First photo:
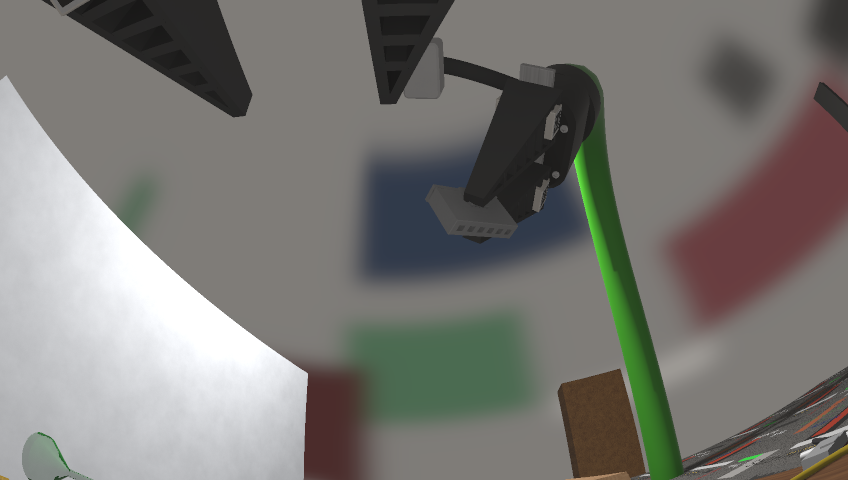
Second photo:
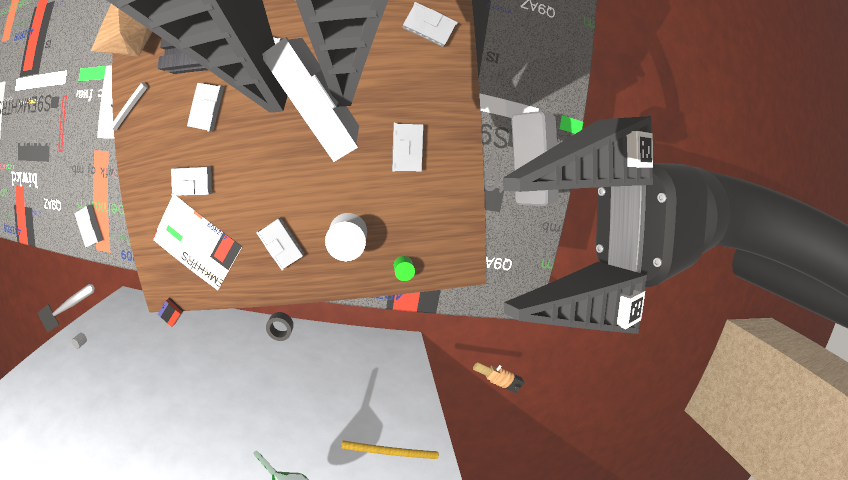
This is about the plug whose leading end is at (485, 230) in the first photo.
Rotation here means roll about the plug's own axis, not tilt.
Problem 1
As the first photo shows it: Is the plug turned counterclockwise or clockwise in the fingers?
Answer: Clockwise
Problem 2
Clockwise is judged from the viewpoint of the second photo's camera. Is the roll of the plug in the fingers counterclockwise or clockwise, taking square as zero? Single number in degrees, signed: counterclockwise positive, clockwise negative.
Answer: +28
